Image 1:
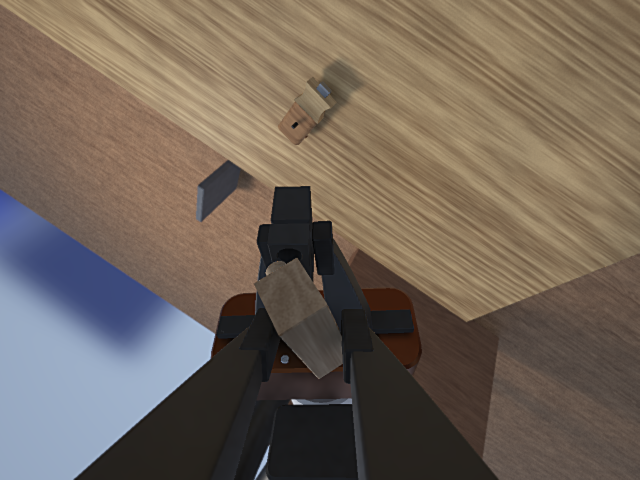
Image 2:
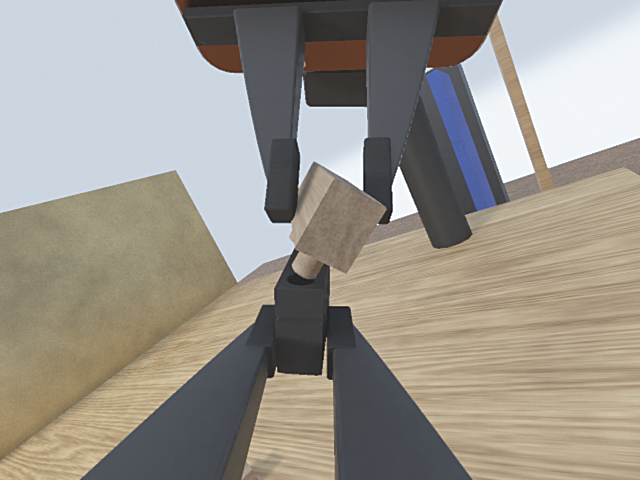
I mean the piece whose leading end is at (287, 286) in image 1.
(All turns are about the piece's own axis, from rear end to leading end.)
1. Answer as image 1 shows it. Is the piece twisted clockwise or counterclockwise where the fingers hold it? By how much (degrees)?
14 degrees counterclockwise

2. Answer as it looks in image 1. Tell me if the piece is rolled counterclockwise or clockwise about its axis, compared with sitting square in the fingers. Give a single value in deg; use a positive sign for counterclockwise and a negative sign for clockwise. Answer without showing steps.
14

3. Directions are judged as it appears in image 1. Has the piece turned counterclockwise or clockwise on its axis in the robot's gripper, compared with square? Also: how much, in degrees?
14 degrees counterclockwise

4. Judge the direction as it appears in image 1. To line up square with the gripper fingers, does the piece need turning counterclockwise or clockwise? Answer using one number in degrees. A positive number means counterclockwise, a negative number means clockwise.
-14
